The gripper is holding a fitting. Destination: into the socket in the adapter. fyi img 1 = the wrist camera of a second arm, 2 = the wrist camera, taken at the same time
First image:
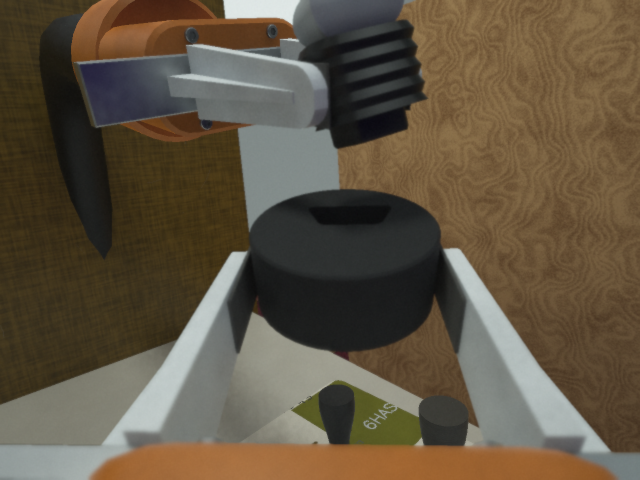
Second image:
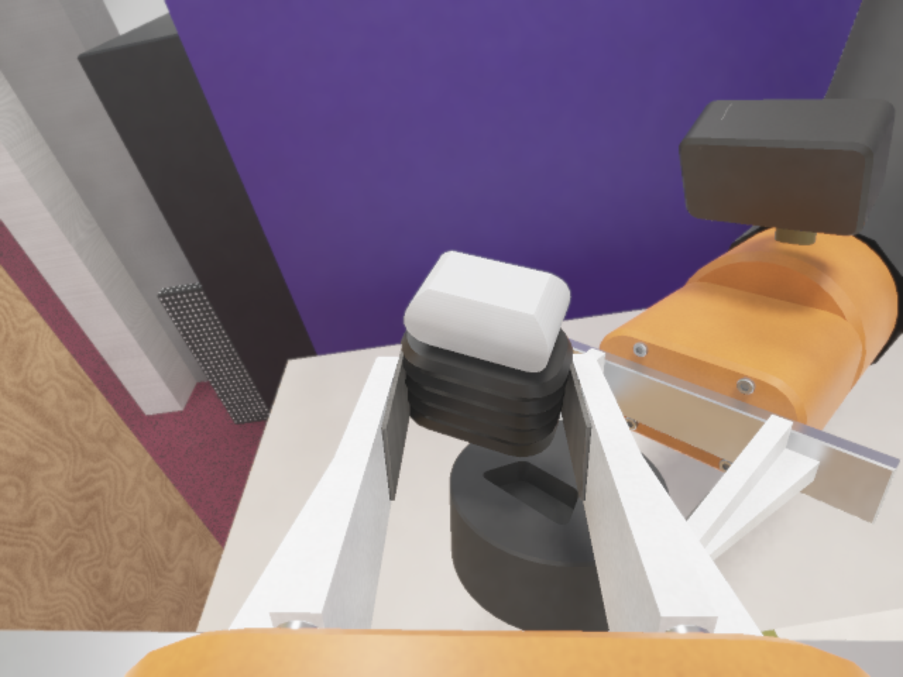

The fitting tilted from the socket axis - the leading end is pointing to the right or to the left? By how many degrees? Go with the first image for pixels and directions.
right, 15°

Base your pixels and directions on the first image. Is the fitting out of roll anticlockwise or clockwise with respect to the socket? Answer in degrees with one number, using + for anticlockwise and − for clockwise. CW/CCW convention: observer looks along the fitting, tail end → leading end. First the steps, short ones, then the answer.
Across its leading end, its midline runs from [343, 148] to [408, 127]
Matched to the socket, that would run from [340, 147] to [413, 127]
So it's rolled about 24° anticlockwise
Answer: 24

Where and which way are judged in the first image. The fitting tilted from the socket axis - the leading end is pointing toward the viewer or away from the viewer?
toward

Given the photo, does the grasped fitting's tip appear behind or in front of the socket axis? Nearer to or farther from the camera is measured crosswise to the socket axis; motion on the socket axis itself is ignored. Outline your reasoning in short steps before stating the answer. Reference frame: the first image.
The first image: leading end at [376, 137], socket at [349, 214]
The second image: leading end at [481, 423], socket at [535, 487]
Let g be the gap along the axis, d the offset away from the first image's camera, and s the offset to the right in the first image
s ≈ 7.4 mm
In the first image it looks 21.9 mm out along the axis: 0.9 g + 0.44 d - 0.02 s = 21.9
In the second image it looks 12.3 mm out along the axis: 0.76 g - 0.5 d + 0.41 s = 12.3
Solving: g = 19.3 mm, d = 10.7 mm
Answer: behind

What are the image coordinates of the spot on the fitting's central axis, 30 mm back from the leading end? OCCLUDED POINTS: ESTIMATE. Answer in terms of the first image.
[350, 25]

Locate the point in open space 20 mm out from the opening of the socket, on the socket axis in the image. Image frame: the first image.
[349, 146]

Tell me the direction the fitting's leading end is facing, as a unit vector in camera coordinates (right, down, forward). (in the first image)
[0.27, 0.93, 0.26]

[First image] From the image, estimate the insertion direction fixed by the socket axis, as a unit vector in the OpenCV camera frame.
[0.04, 0.87, 0.49]

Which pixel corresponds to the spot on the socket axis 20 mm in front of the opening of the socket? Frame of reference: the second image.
[539, 416]

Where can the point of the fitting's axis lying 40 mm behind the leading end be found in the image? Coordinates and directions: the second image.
[490, 283]

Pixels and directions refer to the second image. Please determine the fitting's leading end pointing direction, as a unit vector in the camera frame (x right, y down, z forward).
[0.00, 0.71, 0.71]

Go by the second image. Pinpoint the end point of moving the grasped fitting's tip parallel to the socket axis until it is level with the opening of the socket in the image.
[481, 492]

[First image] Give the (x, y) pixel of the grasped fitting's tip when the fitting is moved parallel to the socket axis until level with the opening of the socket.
[375, 199]

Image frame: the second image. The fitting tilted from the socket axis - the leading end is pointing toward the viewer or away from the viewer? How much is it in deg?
away, 19°

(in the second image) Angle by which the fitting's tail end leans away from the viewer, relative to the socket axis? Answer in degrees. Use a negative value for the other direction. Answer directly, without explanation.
-19

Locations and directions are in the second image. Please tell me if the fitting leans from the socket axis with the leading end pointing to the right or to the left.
left

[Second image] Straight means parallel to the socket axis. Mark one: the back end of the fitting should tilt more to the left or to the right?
left
